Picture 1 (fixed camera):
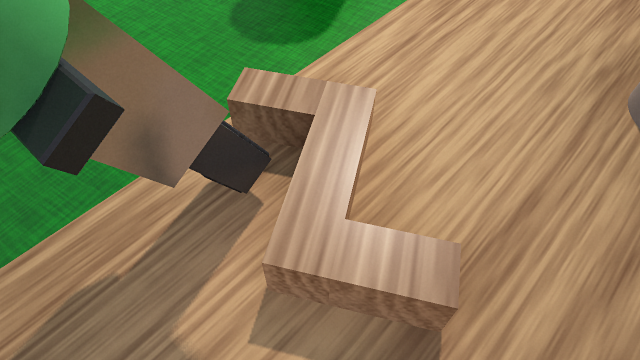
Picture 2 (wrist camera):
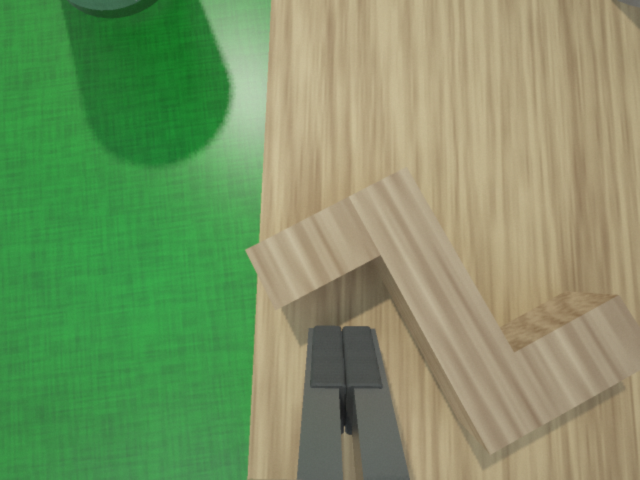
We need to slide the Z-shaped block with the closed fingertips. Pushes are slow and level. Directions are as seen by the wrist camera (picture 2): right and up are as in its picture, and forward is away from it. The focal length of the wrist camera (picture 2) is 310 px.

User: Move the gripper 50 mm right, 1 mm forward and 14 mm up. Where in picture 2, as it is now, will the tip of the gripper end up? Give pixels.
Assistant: [464, 312]

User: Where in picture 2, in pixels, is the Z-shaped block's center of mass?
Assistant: [433, 300]

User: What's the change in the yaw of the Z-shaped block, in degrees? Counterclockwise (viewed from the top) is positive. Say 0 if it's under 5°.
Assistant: 8
